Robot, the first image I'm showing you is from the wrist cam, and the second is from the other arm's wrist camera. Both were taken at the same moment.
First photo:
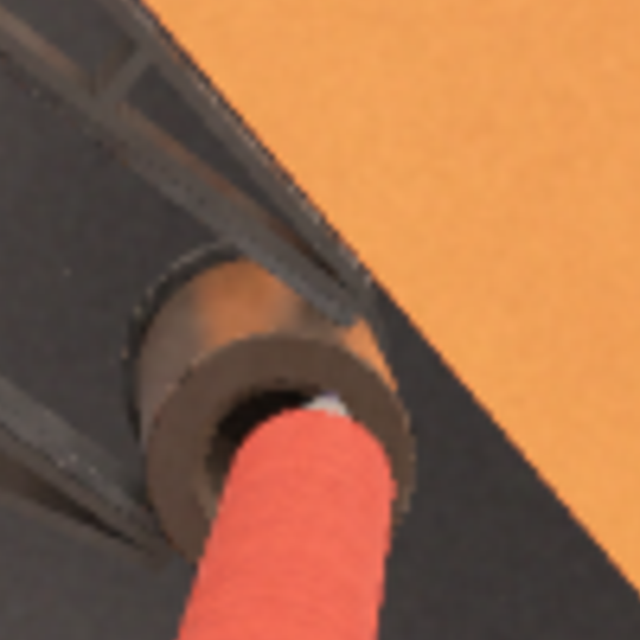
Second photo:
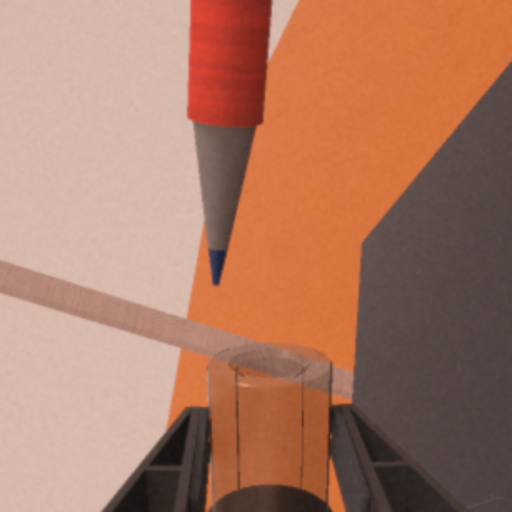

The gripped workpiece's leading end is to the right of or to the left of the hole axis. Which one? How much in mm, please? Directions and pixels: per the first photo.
Right, 3 mm
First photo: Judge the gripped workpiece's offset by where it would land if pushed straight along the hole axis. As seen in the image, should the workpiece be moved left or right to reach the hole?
Left
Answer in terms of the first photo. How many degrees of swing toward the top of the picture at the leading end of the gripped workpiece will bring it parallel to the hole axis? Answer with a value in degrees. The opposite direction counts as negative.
0
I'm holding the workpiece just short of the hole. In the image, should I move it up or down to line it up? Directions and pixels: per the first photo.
down
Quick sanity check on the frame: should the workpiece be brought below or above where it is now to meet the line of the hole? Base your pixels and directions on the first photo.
Below
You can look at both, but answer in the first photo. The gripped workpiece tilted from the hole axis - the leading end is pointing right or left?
Right
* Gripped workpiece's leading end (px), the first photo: (330, 399)
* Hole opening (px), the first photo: (280, 466)
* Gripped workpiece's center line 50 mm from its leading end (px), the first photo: (290, 583)
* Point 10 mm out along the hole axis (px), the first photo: (287, 496)
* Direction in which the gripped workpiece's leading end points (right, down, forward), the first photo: [0.10, -0.38, 0.92]
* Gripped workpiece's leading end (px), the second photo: (215, 284)
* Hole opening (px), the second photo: (269, 362)
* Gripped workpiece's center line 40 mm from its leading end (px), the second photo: (230, 27)
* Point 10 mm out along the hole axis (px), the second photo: (269, 310)
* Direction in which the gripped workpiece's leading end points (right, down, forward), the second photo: [-0.08, 0.86, 0.51]
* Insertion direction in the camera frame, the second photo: [0.01, 0.91, 0.42]
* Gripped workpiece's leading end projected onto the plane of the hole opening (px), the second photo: (218, 370)
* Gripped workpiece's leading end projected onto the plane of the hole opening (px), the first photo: (315, 356)
